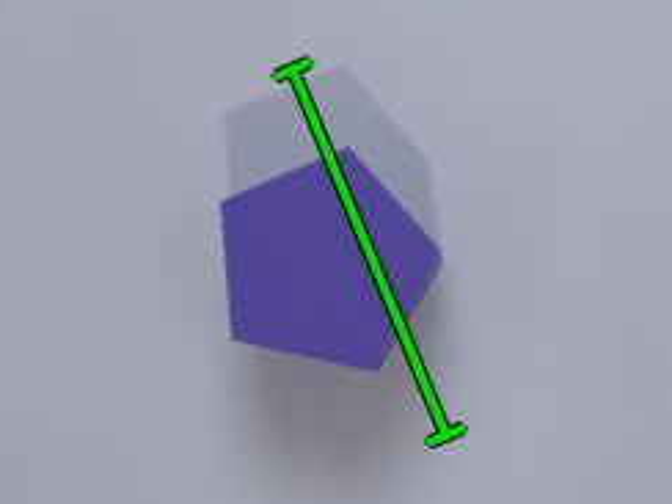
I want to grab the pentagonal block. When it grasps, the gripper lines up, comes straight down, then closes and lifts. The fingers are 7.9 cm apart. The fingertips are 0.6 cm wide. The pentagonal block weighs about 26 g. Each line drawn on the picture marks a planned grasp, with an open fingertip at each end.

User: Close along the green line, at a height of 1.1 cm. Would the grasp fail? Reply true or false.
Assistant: false
